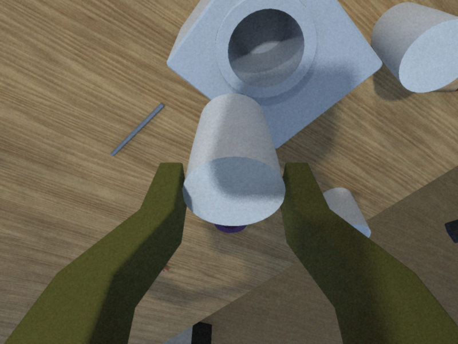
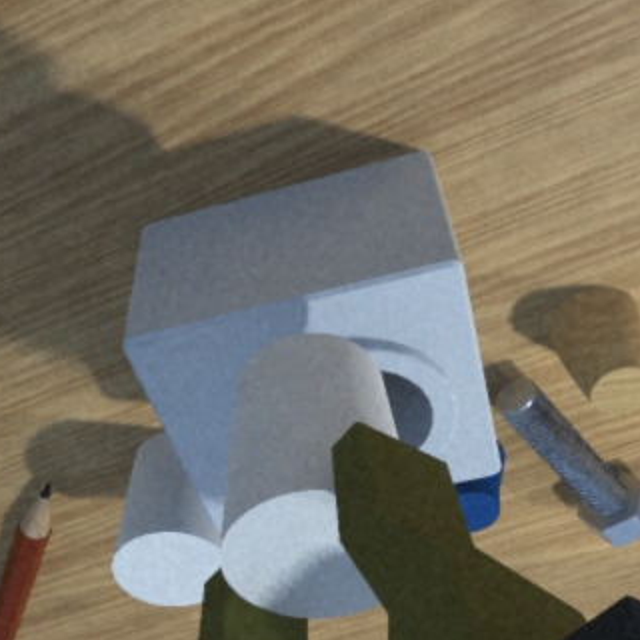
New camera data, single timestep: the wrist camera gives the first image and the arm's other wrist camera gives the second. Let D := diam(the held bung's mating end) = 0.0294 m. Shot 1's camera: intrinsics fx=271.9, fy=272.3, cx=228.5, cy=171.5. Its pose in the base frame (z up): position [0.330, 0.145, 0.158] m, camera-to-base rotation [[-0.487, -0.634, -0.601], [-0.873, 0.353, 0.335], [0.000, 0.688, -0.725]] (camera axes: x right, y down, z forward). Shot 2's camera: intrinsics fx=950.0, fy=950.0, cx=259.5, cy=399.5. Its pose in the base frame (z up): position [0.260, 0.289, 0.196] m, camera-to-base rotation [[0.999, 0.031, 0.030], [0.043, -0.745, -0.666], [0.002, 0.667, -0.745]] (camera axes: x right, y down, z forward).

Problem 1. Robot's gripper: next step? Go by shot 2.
Shift the held bung 9.7 mm right and 24.4 mm away from the camera. Then slide it straight in.
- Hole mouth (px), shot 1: x=265, y=51
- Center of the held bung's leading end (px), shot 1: x=232, y=123
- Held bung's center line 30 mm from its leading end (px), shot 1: x=233, y=174
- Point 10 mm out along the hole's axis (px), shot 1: x=268, y=61
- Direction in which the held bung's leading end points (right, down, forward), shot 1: [0.00, -0.69, 0.73]
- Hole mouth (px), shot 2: x=362, y=423
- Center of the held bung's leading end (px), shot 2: x=310, y=390
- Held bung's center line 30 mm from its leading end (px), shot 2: x=317, y=512
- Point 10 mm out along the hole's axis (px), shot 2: x=366, y=456
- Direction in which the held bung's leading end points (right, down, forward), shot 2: [0.00, -0.67, 0.75]
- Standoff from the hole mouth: 15.5 mm
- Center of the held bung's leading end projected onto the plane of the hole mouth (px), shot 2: x=307, y=338
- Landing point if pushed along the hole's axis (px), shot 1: x=232, y=104
